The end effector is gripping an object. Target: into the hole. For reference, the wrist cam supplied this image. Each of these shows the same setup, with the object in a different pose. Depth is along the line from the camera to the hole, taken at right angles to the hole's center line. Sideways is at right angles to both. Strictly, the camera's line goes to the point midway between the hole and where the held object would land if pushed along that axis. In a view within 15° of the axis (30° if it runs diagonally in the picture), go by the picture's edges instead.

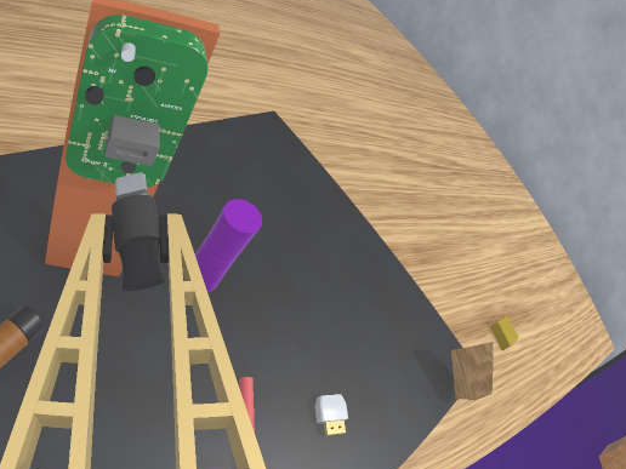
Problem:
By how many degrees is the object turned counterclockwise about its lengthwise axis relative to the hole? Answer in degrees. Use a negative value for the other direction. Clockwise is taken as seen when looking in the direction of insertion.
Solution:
28

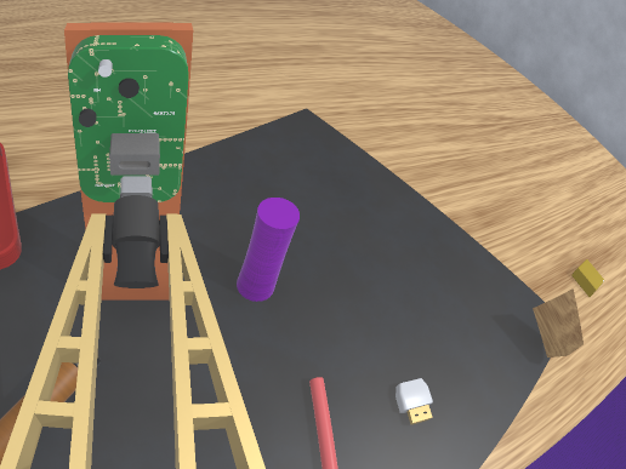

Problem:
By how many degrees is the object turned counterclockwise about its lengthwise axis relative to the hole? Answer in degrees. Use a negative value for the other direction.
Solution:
-1

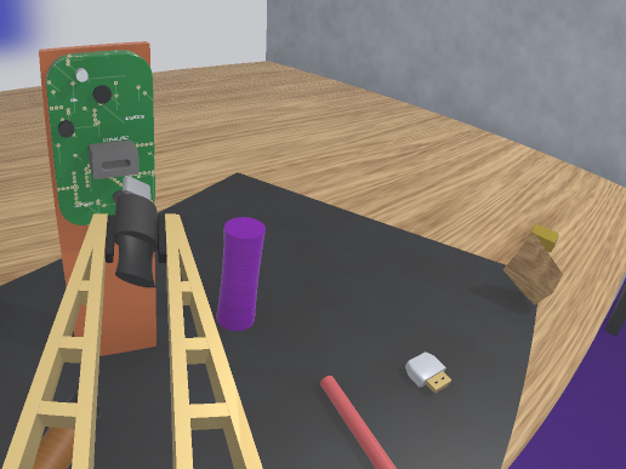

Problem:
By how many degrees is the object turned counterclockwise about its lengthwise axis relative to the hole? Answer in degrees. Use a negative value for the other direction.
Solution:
-31

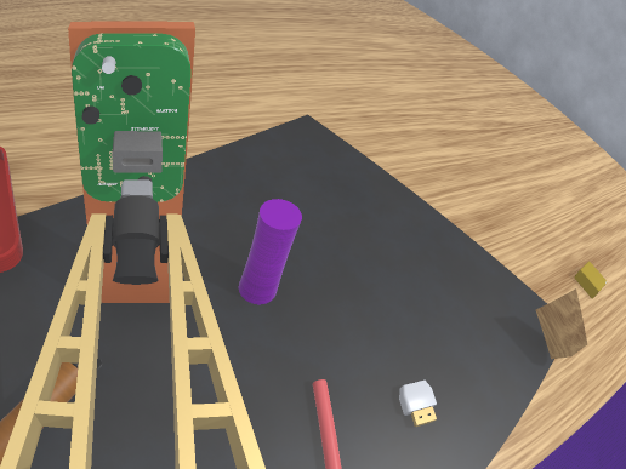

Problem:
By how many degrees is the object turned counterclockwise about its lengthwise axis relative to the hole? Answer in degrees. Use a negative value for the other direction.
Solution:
0

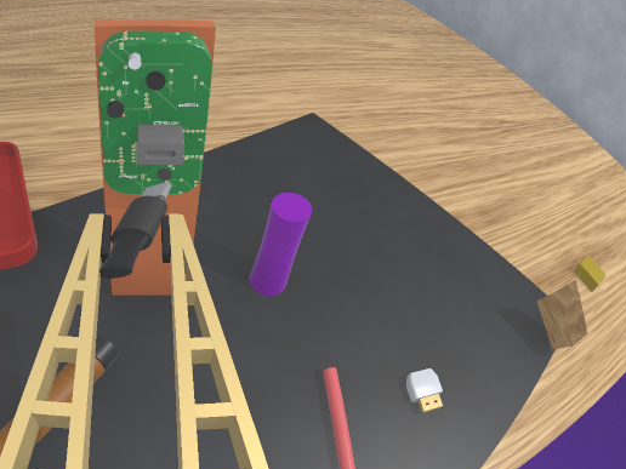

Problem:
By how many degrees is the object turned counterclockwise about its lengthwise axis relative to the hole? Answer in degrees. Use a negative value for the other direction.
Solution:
31

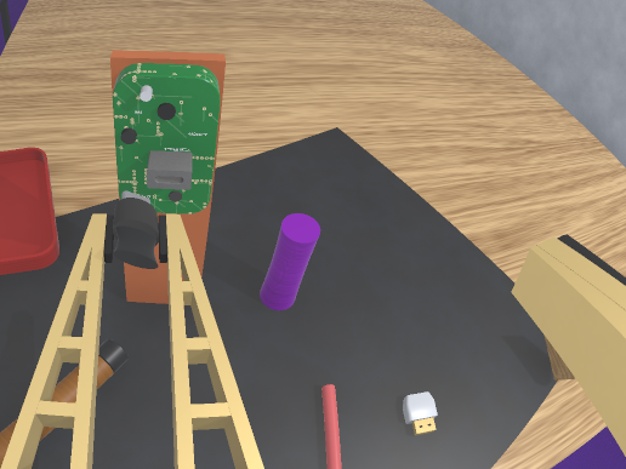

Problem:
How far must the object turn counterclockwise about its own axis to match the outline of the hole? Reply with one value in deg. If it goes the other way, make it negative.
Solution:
22

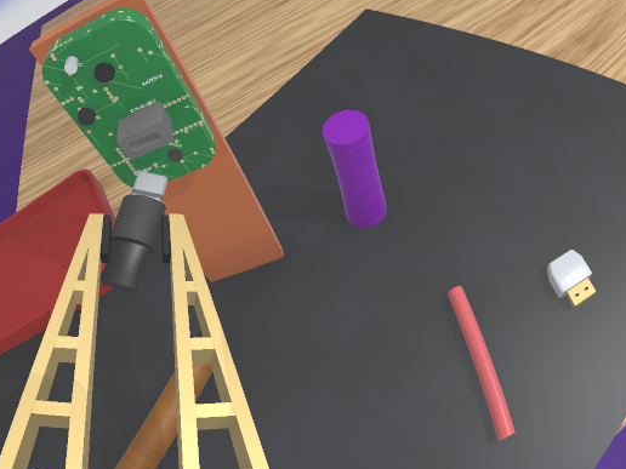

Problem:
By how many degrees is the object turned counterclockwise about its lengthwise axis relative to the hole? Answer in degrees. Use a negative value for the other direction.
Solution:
-29

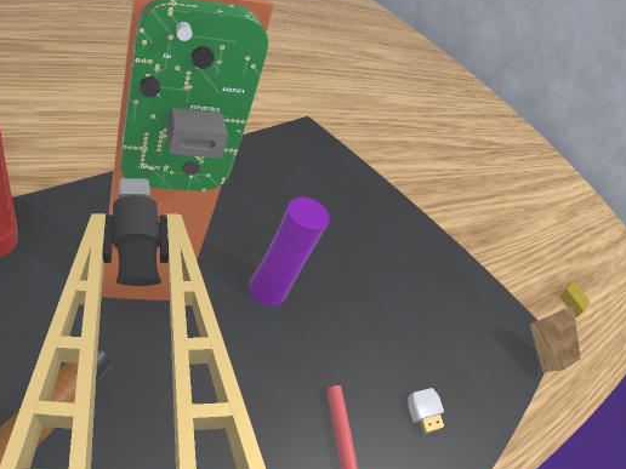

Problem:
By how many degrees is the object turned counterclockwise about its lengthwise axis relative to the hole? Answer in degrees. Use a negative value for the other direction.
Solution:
3
